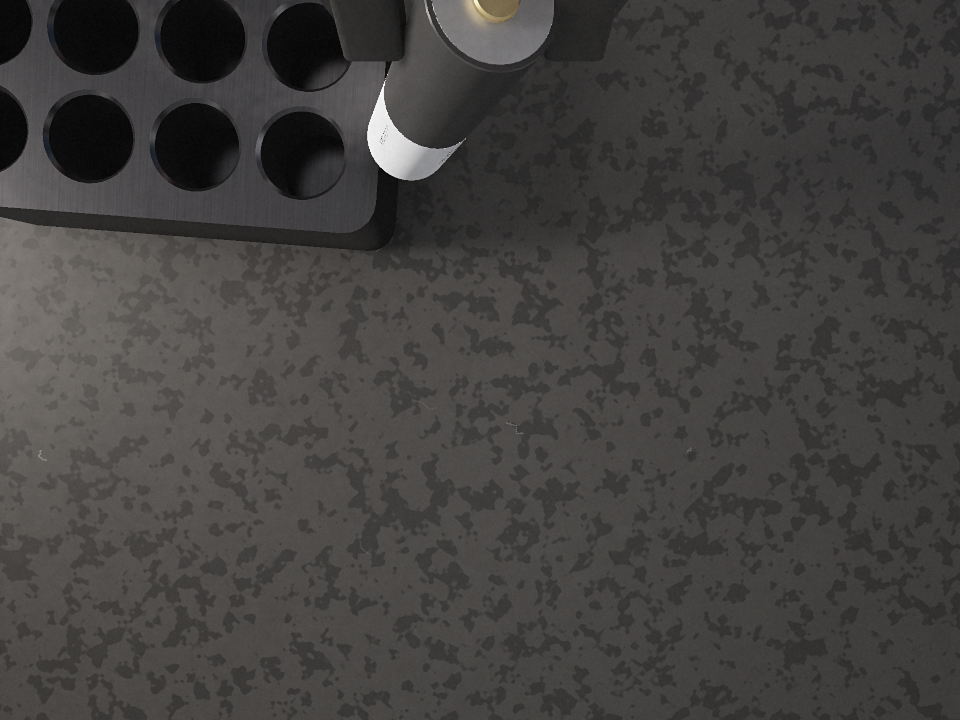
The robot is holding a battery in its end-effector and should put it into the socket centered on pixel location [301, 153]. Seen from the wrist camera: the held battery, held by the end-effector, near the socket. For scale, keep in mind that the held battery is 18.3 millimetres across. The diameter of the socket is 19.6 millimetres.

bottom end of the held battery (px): [408, 139]
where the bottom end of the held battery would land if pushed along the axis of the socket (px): [410, 145]
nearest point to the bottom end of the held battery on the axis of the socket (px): [296, 147]
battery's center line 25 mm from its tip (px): [430, 102]
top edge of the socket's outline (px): [301, 110]
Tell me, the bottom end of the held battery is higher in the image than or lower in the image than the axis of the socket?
higher
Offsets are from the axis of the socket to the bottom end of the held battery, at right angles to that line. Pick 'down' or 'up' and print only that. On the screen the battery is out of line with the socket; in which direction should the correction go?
down
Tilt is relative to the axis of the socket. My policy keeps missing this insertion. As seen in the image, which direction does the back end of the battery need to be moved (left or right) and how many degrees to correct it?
Left, 15 degrees
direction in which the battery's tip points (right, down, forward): [-0.27, -0.05, 0.96]
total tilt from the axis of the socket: 15 deg
